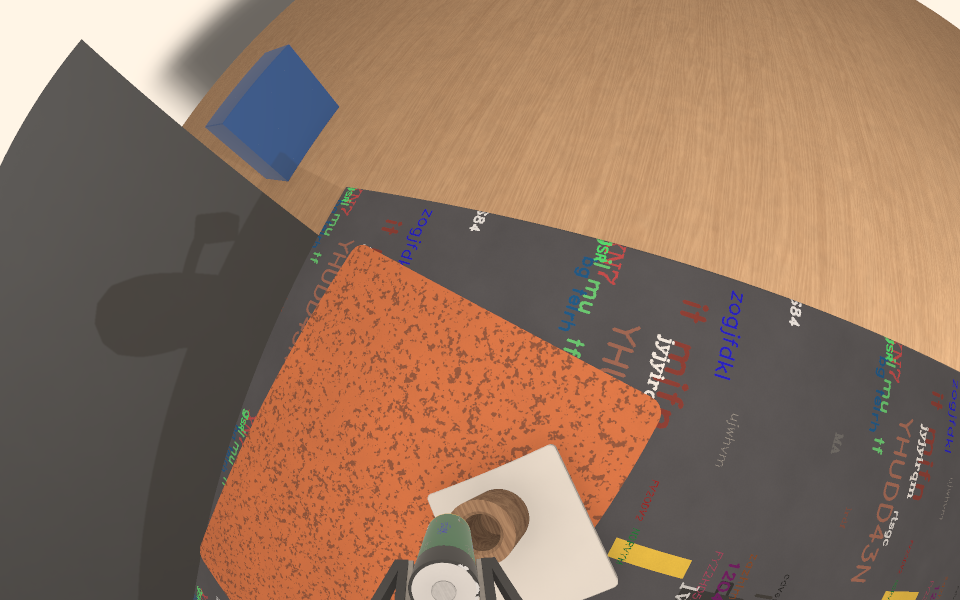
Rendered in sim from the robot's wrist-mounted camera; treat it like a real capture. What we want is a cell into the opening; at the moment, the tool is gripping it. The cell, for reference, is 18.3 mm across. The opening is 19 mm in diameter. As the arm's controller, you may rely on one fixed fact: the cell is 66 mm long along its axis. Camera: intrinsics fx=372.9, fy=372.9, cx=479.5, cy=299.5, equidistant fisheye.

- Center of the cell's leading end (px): (448, 533)
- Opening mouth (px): (479, 533)
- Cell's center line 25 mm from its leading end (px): (447, 549)
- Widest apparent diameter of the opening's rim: 40 px
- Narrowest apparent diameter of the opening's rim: 36 px
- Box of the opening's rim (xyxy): [460, 514, 499, 552]
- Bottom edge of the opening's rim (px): (479, 552)
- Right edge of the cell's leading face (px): (470, 533)
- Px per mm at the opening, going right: 2.1
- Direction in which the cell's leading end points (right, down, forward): [-0.06, 0.37, 0.93]
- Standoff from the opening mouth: 19 mm
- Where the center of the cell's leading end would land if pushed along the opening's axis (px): (463, 523)
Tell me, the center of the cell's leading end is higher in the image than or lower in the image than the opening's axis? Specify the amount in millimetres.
4 mm higher
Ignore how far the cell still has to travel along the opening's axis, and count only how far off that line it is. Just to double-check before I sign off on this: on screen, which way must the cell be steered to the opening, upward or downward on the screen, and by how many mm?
Downward, 4 mm
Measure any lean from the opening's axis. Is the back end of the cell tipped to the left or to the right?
right
